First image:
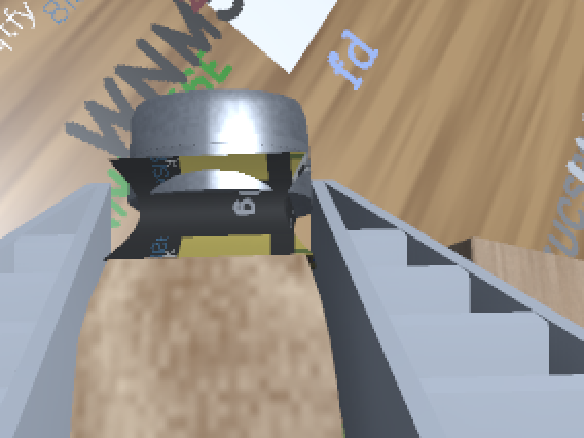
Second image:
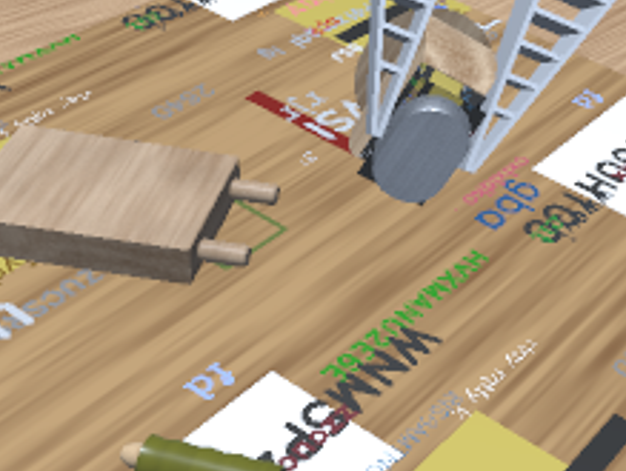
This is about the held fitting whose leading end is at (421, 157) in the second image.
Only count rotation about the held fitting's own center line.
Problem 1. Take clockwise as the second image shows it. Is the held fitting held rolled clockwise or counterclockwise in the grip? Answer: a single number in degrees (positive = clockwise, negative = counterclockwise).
7
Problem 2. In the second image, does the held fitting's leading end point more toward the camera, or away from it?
toward
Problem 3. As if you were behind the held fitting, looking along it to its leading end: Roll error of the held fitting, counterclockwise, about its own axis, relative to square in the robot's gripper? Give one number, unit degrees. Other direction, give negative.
7
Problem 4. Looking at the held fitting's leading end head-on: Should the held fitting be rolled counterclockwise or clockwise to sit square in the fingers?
counterclockwise
